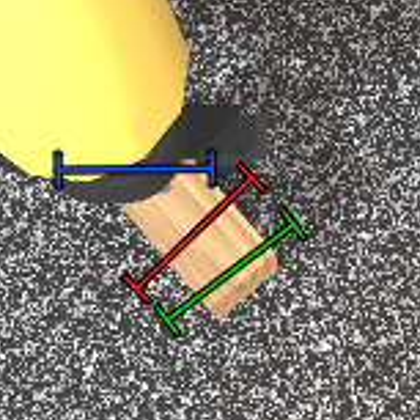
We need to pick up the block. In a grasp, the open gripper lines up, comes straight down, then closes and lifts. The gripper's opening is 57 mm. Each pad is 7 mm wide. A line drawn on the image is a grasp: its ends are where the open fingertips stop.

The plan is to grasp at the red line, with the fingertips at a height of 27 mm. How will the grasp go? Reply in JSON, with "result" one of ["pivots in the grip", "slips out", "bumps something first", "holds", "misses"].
{"result": "holds"}
